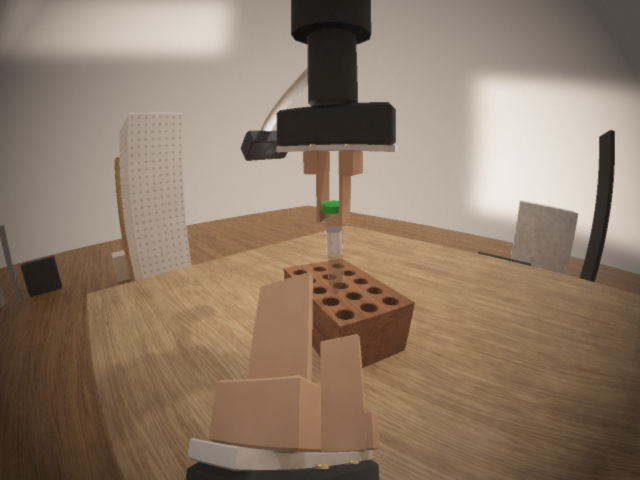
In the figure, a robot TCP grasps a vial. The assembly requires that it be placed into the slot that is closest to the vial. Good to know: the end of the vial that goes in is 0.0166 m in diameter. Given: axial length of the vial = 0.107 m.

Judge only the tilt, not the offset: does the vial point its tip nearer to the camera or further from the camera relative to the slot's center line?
Further
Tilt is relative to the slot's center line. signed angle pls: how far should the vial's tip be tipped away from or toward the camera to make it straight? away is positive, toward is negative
-11°
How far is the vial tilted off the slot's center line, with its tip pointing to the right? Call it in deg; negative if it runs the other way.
4
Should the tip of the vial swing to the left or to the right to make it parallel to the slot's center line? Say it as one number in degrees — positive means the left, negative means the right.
4
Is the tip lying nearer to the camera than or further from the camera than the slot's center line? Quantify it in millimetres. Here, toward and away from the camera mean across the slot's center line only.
Can't tell exactly from this view: somewhere between 0.0 mm and 10.0 mm further. A closer look or another angle would help.
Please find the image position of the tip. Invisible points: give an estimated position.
(336, 292)
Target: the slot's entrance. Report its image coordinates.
(330, 301)
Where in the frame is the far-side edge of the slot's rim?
(331, 297)
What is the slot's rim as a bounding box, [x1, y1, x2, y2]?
[322, 297, 339, 305]
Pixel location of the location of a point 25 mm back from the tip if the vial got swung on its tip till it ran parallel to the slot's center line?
(337, 272)
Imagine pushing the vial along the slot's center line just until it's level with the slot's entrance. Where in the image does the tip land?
(336, 298)
